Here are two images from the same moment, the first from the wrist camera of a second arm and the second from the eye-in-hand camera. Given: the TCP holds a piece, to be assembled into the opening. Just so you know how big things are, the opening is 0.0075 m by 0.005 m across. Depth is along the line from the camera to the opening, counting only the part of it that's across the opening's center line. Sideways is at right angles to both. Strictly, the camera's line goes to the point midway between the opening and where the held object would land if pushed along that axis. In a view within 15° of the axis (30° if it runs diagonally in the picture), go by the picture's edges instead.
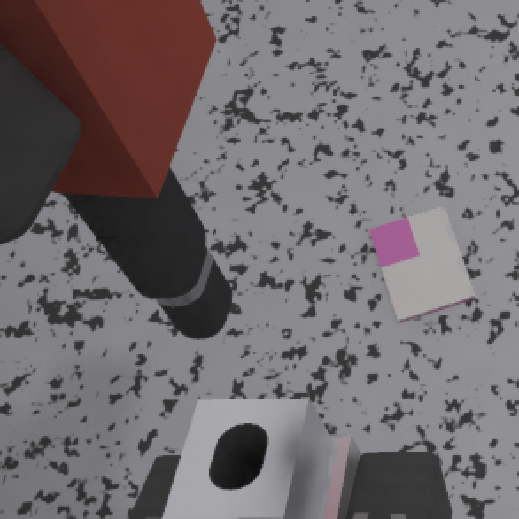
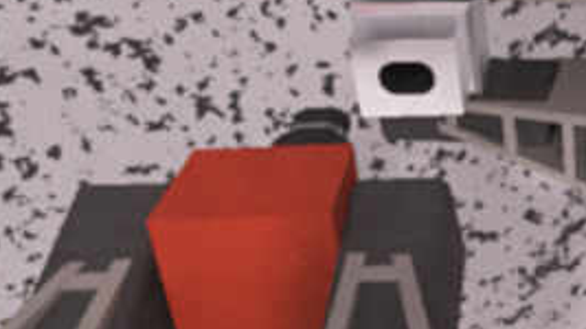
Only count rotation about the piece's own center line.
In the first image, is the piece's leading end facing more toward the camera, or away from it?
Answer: Away
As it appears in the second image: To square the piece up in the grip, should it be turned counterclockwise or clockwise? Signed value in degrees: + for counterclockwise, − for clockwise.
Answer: 2
